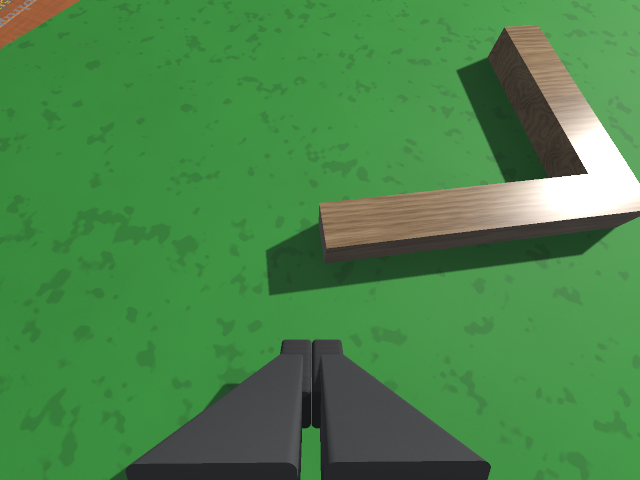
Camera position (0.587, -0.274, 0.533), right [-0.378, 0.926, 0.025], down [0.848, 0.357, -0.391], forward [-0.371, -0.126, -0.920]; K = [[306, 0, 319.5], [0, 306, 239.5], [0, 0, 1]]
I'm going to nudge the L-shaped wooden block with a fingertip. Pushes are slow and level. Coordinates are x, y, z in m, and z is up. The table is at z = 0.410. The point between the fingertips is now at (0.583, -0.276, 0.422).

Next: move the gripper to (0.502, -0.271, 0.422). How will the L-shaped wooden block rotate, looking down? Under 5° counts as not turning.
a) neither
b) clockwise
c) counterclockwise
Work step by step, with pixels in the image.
The push goes from (311, 356) to (395, 175).
In the image, it goes mostly up.
The center of mass is at (510, 164). Projected to the push's height, it's at (515, 159).
The push's line passes left of the center of mass.
Pushing up, left of the center of mass, turns it clockwise.
Answer: b

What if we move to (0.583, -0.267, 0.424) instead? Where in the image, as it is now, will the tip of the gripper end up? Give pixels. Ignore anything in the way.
(337, 367)

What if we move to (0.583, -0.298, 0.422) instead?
(252, 330)

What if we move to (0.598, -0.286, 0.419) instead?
(268, 386)

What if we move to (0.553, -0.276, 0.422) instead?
(343, 275)
